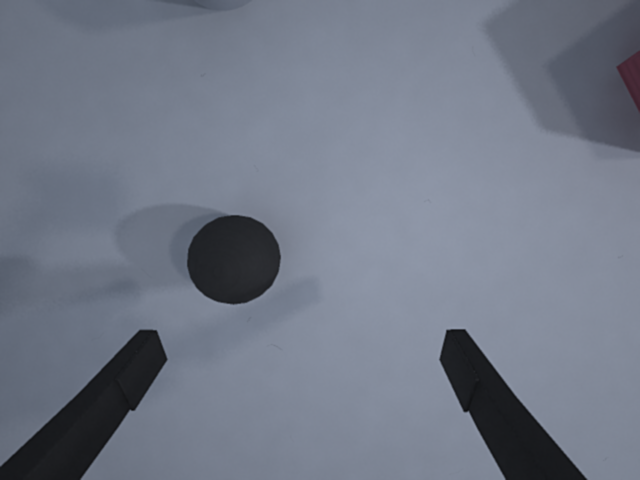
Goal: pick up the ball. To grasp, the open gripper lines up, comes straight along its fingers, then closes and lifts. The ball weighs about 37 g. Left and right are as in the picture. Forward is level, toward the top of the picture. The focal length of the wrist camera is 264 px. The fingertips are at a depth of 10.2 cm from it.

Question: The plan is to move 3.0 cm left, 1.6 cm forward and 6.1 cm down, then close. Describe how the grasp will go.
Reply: It's held firmly, and lifts cleanly.

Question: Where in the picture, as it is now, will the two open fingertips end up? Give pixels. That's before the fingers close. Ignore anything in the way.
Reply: (172, 263) and (349, 262)

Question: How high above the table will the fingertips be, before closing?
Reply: 1.2 cm

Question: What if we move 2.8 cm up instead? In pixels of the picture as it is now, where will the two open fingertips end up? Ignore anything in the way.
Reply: (103, 400) and (486, 402)

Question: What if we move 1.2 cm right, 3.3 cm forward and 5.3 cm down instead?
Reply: (234, 238) and (427, 236)

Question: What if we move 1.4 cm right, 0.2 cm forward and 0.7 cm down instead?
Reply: (205, 330) and (469, 329)

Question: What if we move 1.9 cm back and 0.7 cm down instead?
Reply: (178, 375) and (431, 376)

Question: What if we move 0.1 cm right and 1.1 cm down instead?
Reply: (181, 330) and (433, 329)

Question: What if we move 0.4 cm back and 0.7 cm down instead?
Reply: (173, 343) and (434, 343)

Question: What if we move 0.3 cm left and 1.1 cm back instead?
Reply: (159, 370) and (433, 371)
